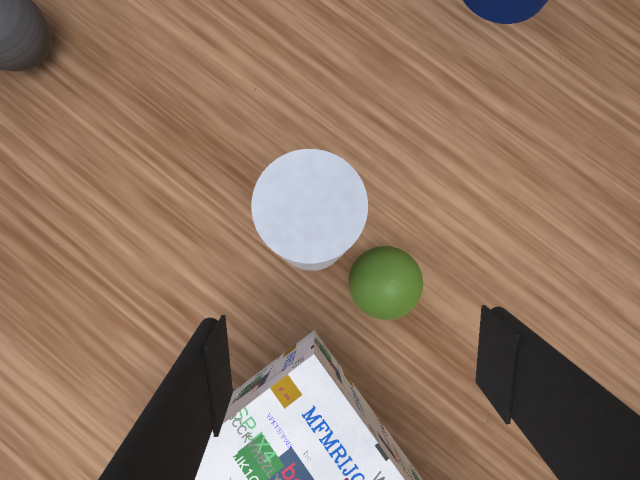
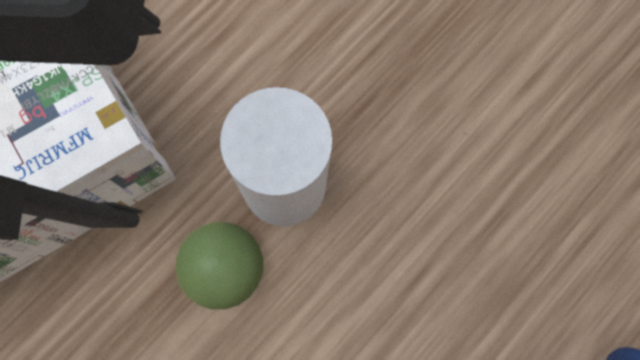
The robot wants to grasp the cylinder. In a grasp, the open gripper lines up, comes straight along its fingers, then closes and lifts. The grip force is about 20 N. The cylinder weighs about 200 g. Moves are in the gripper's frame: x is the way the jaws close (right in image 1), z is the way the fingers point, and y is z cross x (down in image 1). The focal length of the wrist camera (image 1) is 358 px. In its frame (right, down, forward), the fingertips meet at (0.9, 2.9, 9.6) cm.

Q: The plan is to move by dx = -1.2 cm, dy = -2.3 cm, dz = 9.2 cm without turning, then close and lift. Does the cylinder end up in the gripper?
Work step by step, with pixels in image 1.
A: Open fingertips: (241, 213) and (374, 209)
Their height above the table: 8.2 cm
Way in: clear.
The fingers overlap it by 2.8 cm from their tips.
Width at the pads: 5.1 cm
Once gripped, the pads press on it head-on.
Weight: about 200 g
Center of mass: (311, 223)
The pads can hold that.
Answer: Yes.

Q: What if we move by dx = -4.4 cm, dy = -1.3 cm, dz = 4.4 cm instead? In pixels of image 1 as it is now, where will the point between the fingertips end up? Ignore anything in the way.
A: (223, 261)

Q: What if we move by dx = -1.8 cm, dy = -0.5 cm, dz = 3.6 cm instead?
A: (294, 285)

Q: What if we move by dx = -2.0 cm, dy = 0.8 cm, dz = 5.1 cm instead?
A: (292, 302)

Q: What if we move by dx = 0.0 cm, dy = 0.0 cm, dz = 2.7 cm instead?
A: (344, 307)
